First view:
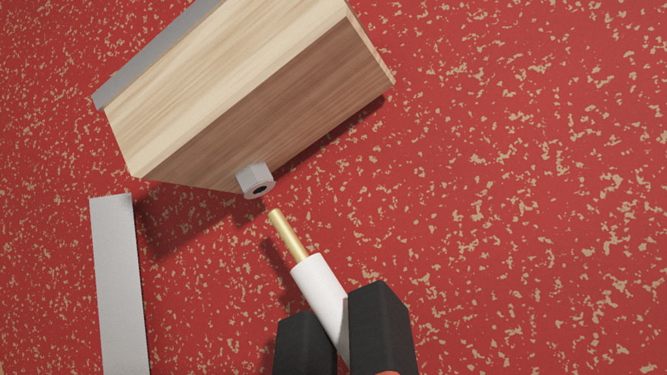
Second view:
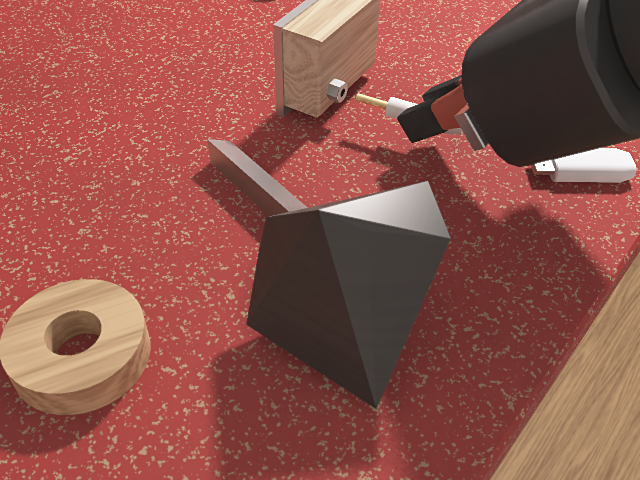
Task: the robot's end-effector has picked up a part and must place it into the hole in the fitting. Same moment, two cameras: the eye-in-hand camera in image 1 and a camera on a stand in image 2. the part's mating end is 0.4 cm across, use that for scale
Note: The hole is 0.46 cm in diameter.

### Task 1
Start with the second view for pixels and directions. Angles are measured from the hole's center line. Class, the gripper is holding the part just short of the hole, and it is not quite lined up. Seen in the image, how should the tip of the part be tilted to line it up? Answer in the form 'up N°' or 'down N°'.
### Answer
up 3°
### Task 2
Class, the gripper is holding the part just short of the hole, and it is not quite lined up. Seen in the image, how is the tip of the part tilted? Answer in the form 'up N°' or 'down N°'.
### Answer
down 3°
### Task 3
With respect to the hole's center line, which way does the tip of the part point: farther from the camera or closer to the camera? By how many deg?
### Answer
closer, 4°
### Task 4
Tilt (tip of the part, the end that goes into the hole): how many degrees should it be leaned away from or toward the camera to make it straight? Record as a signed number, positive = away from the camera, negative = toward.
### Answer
4°
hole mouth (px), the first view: [259, 189]
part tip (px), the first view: [272, 211]
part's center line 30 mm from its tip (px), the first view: [328, 300]
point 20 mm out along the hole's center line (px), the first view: [290, 249]
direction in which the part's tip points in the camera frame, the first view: [-0.55, -0.78, 0.30]
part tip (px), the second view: [356, 96]
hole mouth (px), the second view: [342, 92]
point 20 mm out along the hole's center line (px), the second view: [377, 105]
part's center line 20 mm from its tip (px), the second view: [392, 107]
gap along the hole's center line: 7.7 mm
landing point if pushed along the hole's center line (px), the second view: [343, 92]
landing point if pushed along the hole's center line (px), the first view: [261, 188]
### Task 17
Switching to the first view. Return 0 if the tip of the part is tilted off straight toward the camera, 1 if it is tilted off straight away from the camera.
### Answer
1
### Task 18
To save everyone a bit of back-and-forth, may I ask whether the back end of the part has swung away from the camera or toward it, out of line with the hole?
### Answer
Toward
